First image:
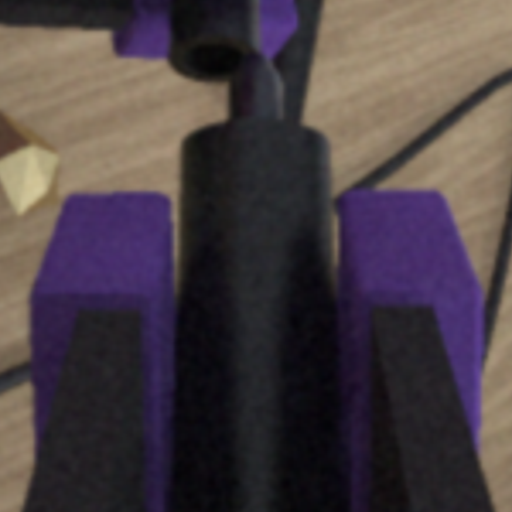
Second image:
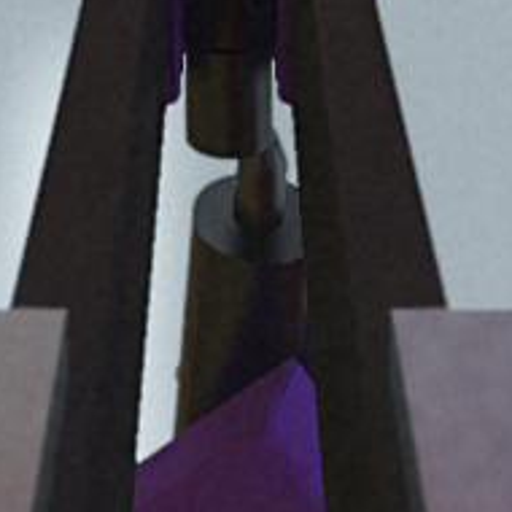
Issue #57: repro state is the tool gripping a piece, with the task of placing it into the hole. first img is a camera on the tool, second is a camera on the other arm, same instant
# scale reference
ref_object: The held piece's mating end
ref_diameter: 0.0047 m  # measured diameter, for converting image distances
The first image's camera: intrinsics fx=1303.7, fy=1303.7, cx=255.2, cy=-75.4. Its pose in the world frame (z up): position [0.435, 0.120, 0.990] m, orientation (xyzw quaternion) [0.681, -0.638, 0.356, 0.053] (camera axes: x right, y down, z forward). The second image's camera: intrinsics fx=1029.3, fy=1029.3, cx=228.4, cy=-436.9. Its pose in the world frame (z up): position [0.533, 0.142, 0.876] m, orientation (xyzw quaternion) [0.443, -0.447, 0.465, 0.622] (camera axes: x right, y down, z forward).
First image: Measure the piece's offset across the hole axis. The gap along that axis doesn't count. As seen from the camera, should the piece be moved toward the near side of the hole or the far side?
far

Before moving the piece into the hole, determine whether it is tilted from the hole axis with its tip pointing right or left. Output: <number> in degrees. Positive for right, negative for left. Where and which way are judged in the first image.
0

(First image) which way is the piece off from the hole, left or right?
right

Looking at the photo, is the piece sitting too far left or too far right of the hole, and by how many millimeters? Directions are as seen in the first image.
Too far right, 3.4 mm

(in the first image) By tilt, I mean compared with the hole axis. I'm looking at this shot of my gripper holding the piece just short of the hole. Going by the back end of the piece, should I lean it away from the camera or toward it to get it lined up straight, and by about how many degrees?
Toward the camera, 5°

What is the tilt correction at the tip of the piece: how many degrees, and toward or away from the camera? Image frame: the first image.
5° away from the camera
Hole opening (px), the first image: [214, 60]
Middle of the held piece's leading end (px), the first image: [255, 57]
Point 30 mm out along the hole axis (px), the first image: [209, 425]
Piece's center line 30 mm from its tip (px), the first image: [257, 441]
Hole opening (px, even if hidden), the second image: [228, 133]
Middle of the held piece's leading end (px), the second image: [265, 130]
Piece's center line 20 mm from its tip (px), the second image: [246, 344]
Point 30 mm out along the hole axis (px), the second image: [228, 471]
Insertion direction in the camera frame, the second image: [0.00, -1.00, -0.01]
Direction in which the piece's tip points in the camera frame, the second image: [0.09, -1.00, -0.04]
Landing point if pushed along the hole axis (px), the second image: [265, 118]
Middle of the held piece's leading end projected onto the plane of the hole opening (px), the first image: [254, 46]

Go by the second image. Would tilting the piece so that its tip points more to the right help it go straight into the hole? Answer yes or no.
no
